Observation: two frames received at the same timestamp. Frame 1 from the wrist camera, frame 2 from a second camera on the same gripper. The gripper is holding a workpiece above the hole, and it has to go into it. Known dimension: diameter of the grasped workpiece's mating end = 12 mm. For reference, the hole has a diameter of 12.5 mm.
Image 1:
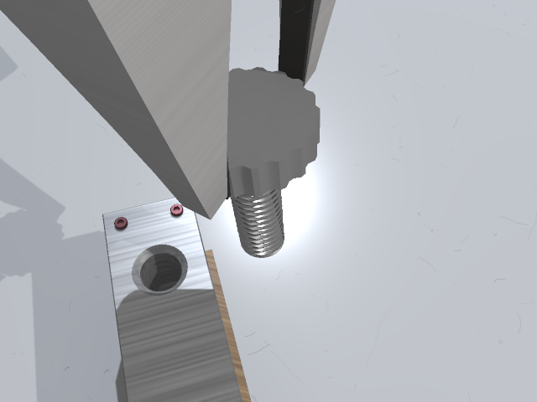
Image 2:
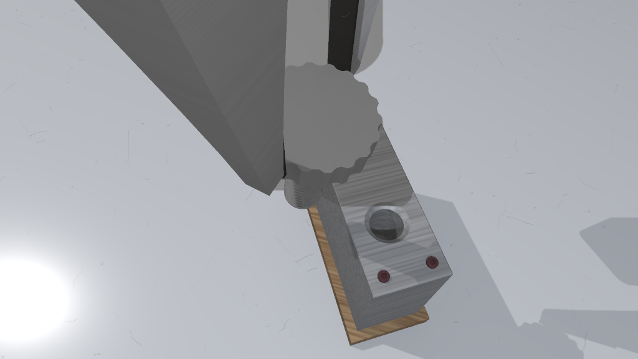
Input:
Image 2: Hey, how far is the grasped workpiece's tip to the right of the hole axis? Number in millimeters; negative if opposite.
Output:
-29.9
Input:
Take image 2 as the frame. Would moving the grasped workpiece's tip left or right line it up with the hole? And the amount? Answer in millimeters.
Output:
29.9 mm right
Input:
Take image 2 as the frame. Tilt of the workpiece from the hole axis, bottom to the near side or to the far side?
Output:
far side
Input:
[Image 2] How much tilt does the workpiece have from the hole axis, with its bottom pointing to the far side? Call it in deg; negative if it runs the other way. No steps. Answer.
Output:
5.3
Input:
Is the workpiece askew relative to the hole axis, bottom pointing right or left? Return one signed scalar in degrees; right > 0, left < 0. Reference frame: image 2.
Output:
-6.5
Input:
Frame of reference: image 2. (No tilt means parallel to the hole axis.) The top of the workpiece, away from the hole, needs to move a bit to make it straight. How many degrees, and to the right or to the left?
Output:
6.5° to the left
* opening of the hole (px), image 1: [159, 269]
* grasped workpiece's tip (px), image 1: [262, 239]
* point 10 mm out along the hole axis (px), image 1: [153, 255]
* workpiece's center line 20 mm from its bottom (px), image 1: [255, 192]
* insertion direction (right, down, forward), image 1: [-0.02, 0.52, 0.85]
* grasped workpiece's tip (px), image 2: [302, 192]
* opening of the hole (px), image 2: [387, 222]
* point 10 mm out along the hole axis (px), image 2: [392, 209]
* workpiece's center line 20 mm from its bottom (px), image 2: [308, 163]
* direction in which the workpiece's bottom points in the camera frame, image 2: [-0.12, 0.42, 0.90]
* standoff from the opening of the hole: 20.5 mm
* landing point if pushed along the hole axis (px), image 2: [302, 220]
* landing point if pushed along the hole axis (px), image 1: [261, 270]
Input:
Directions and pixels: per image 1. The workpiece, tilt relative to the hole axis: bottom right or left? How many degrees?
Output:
3.6° right
